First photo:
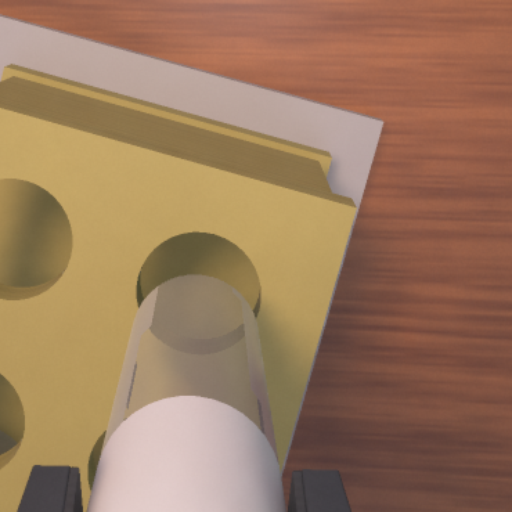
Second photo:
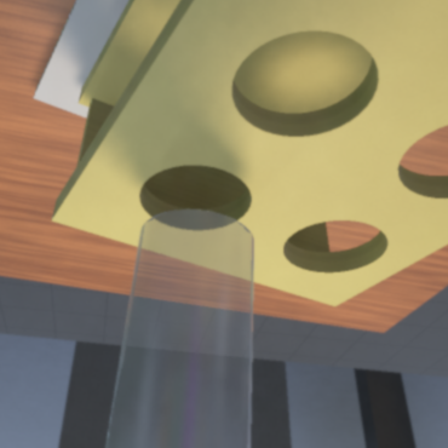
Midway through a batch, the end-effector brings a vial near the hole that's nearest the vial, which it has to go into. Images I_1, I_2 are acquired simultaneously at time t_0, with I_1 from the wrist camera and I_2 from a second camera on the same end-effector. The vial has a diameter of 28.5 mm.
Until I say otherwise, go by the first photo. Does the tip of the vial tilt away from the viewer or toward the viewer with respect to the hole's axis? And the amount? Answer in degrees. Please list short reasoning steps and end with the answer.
Tip at [195, 336]
50 mm back along its center line: [189, 474]
If it were straight, that would be at [175, 490]
The difference has a component of 17.3 px toward the viewer
At about 6.13 px/mm, that's 17.3 / 6.13 = 2.8 mm
Its tail end leans asin(2.8 / 50) = 3° that way, so its tip points away from the viewer
=> away, 3 degrees

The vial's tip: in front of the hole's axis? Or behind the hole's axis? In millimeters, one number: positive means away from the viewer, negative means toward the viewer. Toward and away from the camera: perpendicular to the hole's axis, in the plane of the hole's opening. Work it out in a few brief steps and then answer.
The first photo: tip at [195, 336], hole at [198, 293]
The second photo: tip at [197, 236], hole at [195, 200]
Let g be the gap along the axis, d the offset away from the first photo's camera, and s the offset to the right in the first photo
s ≈ 0.5 mm
In the first photo it looks 9.0 mm out along the axis: 0.4 g + 0.91 d = 9.0
In the second photo it looks 9.0 mm out along the axis: 0.82 g - 0.54 d - 0.2 s = 9.0
Solving: g = 13.7 mm, d = 3.9 mm
=> +3.9

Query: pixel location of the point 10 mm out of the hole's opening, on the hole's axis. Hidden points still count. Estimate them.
[195, 312]

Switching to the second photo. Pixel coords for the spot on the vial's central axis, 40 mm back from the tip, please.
[181, 405]

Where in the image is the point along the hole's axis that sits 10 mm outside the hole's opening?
[194, 231]

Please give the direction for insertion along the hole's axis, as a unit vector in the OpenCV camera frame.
[0.05, -0.77, 0.64]

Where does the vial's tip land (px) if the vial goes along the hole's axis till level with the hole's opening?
[198, 192]

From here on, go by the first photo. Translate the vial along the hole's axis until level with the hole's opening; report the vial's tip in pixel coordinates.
[198, 309]
